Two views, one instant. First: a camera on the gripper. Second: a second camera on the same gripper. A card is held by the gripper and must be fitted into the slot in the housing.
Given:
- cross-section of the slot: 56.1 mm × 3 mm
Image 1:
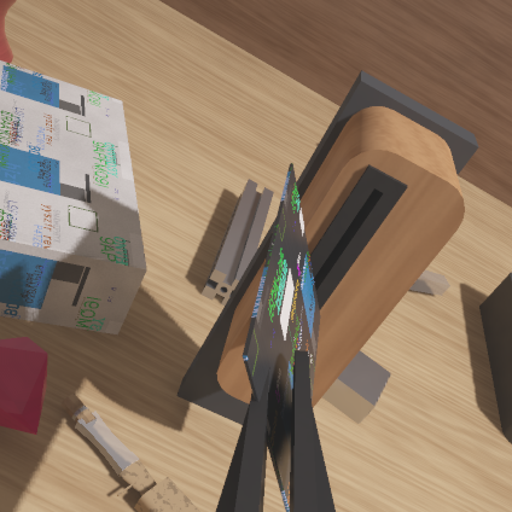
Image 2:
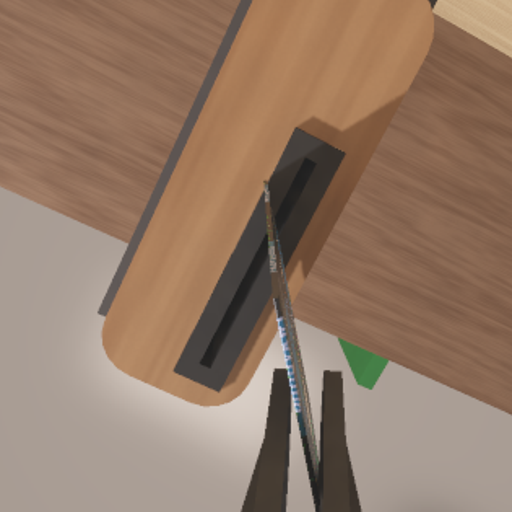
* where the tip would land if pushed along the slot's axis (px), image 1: x=306, y=245
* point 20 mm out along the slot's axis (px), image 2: x=256, y=293
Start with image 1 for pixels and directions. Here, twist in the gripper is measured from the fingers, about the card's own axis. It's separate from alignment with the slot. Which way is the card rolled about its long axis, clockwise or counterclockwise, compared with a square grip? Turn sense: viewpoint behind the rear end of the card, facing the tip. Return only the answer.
counterclockwise
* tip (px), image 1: x=306, y=245
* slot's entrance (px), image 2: x=255, y=267
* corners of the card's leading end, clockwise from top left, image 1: x=290, y=167, x=293, y=167, x=319, y=312, x=317, y=312
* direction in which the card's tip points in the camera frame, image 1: [0.14, -0.60, 0.79]
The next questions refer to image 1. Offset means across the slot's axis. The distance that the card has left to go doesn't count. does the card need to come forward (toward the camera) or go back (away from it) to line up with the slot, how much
back, 5 mm
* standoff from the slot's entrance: 0 mm
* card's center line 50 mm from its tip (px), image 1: x=290, y=347
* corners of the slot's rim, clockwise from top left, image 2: x=305, y=157, x=316, y=163, x=210, y=368, x=199, y=363
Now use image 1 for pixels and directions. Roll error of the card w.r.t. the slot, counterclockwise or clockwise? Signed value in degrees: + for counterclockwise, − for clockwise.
38
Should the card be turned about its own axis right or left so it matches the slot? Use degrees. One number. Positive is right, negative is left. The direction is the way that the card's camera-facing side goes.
38
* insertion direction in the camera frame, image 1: [0.14, -0.60, 0.79]
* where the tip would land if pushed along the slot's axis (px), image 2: x=287, y=291
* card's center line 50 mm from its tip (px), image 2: x=297, y=374
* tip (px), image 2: x=287, y=291
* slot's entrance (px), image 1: x=329, y=263
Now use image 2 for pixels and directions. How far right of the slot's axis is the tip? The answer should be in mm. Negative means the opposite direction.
7
